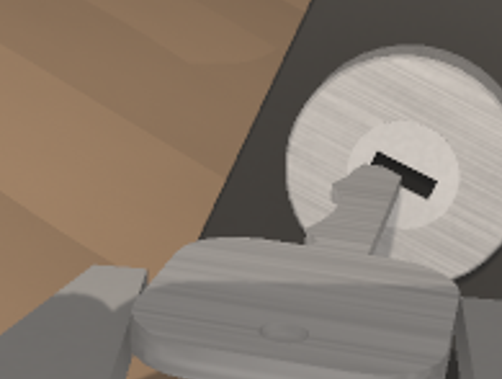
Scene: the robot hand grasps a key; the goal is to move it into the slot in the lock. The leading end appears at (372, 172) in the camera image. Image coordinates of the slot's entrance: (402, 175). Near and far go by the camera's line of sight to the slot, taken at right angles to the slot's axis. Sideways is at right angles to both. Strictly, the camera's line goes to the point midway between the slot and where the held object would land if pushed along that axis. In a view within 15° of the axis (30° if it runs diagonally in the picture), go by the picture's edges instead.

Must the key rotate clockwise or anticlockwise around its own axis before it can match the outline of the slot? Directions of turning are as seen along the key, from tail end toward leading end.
clockwise
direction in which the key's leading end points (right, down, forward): [0.23, -0.28, 0.93]
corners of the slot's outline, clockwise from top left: (377, 150), (438, 181), (427, 200), (367, 169)
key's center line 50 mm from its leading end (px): (285, 343)
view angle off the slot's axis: 17°
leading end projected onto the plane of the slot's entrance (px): (377, 163)
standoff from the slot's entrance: 4 mm
